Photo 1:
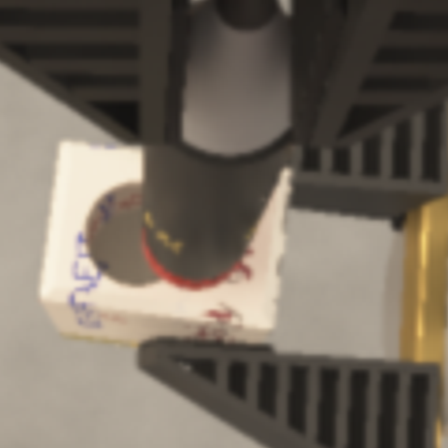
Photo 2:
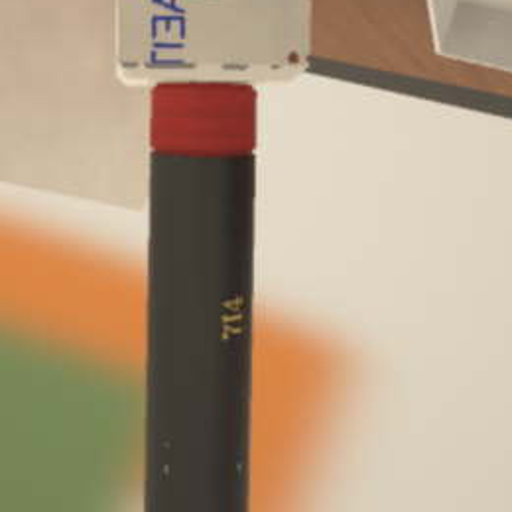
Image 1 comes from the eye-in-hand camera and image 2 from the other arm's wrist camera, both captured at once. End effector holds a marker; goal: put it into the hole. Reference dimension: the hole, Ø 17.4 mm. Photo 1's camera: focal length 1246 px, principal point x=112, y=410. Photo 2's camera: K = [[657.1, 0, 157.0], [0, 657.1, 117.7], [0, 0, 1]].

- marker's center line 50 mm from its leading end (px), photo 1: x=211, y=163
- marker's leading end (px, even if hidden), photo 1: x=194, y=239
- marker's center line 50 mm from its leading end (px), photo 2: x=198, y=396
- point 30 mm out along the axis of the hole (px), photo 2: x=194, y=257
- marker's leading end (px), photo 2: x=203, y=84
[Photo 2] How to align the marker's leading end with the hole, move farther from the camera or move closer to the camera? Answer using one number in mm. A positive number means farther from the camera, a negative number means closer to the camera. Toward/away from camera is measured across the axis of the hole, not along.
+9
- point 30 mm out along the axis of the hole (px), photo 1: x=135, y=192
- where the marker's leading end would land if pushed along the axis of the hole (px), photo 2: x=203, y=83
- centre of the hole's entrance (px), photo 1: x=137, y=234
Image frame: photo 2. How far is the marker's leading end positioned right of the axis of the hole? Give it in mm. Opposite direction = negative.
+1
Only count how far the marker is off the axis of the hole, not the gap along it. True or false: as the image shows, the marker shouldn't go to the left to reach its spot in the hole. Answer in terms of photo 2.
False
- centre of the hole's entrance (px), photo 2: x=197, y=85
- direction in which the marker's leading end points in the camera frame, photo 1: [0.03, 0.05, 1.00]
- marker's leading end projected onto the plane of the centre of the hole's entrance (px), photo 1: x=194, y=239
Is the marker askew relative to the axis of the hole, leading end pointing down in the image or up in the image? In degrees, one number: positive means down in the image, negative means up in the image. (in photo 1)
0
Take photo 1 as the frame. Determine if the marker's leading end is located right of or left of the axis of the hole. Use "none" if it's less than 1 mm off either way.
right
